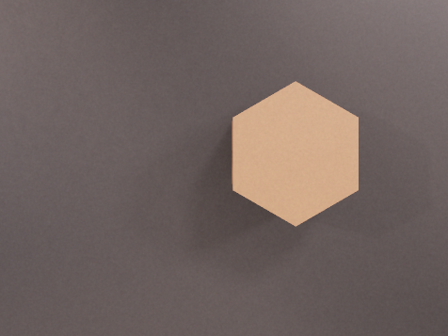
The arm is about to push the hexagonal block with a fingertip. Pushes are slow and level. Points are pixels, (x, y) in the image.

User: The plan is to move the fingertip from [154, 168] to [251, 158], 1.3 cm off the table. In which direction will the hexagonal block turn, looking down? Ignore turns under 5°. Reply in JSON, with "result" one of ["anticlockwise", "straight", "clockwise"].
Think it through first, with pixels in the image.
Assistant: In the image, it goes mostly right.
The center of mass is at [289, 153].
The push's line passes through the center of mass.
Pushing right, through the center of mass, slides it with almost no turn.
Answer: {"result": "straight"}
